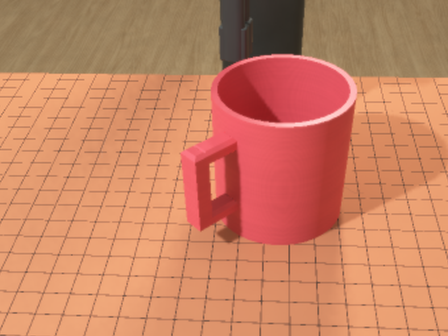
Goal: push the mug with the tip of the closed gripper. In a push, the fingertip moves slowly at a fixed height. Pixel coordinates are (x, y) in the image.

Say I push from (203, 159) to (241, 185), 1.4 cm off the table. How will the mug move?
It slides, and turns counterclockwise by about 15° (seen from above).
